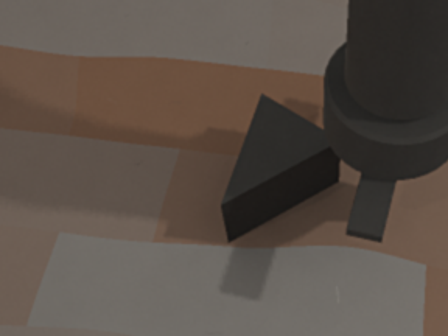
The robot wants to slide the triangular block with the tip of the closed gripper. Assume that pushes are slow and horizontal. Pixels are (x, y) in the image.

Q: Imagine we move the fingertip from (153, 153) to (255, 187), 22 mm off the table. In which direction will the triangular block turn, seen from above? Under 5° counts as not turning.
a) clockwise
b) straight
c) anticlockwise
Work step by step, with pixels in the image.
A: In the image, it goes mostly right.
The center of mass is at (276, 166).
The push's line passes below the center of mass.
Pushing right, below the center of mass, turns it counterclockwise.
Answer: c
